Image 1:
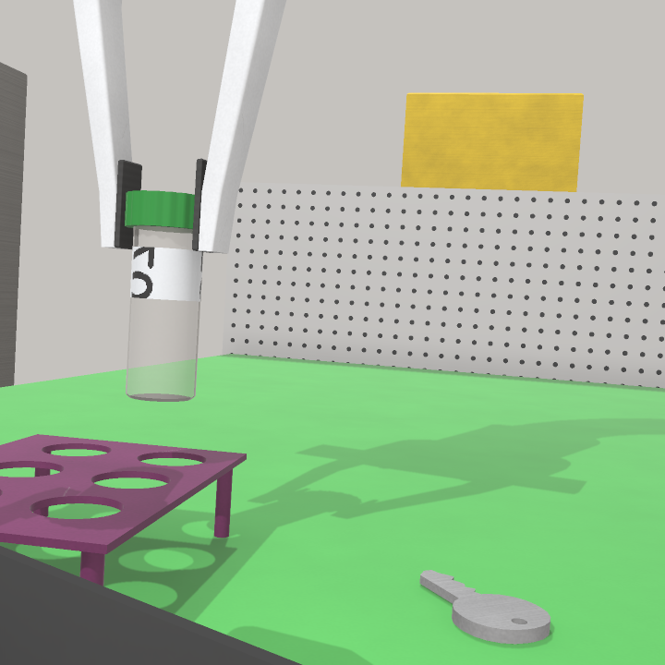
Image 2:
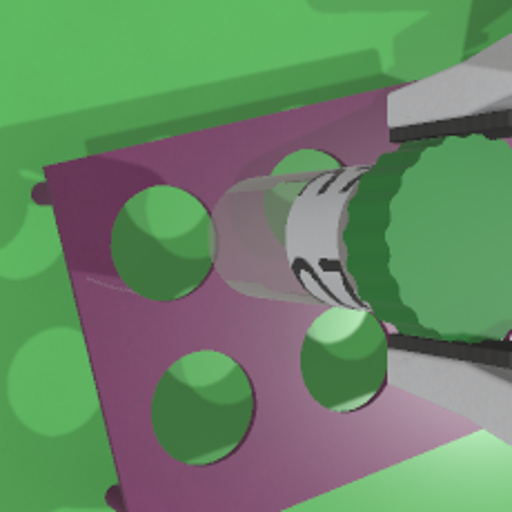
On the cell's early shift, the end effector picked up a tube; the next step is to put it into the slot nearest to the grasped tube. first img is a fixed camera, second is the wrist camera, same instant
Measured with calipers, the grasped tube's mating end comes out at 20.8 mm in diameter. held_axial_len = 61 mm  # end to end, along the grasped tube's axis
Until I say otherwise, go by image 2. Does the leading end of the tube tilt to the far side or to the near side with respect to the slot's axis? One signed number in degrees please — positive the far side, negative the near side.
0

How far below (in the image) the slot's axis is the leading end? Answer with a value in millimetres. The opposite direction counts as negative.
-1.4

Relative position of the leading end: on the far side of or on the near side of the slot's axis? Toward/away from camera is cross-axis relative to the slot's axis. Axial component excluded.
Far side

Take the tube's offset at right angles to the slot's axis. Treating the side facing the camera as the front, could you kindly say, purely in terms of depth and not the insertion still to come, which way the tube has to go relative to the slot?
Toward the front
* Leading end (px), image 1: (160, 397)
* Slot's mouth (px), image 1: (172, 458)
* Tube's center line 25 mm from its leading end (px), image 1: (164, 315)
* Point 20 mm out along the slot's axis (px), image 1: (175, 395)
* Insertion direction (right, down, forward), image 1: [-0.06, 1.00, 0.05]
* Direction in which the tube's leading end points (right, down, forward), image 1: [-0.06, 1.00, 0.05]
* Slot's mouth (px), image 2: (166, 243)
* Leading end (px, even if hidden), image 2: (260, 237)
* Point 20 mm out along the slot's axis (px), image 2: (208, 244)
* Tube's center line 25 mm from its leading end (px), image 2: (332, 237)
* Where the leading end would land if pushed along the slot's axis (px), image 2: (213, 236)
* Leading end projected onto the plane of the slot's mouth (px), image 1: (157, 464)

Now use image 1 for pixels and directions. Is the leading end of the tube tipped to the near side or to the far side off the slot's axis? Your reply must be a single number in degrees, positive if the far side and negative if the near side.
0
